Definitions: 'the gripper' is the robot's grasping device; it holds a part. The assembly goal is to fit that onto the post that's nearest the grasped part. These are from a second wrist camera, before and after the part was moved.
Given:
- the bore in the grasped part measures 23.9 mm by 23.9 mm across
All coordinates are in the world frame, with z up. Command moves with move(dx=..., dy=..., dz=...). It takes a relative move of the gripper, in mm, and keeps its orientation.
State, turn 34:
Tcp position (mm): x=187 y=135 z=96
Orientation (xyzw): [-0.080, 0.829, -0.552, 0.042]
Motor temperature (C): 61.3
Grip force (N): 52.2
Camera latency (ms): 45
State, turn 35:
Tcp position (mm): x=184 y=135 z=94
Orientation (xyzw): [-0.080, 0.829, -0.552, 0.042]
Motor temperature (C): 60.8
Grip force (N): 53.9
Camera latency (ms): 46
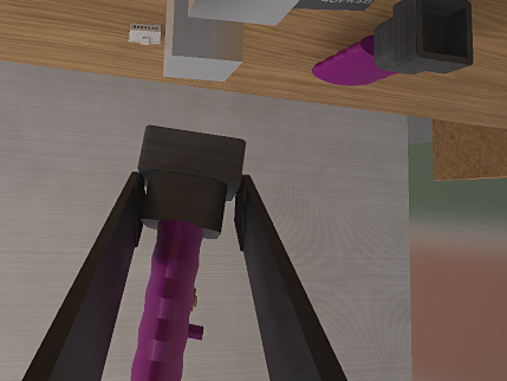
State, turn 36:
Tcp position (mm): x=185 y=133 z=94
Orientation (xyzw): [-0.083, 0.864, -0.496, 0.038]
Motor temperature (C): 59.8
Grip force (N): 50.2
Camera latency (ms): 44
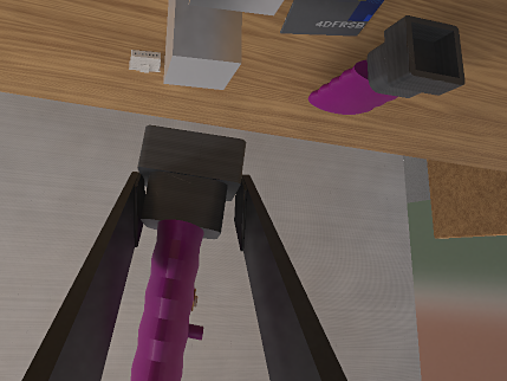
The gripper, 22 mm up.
move(dx=0, dy=0, dz=22)
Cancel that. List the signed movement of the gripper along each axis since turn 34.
x=-2 y=-2 z=-2
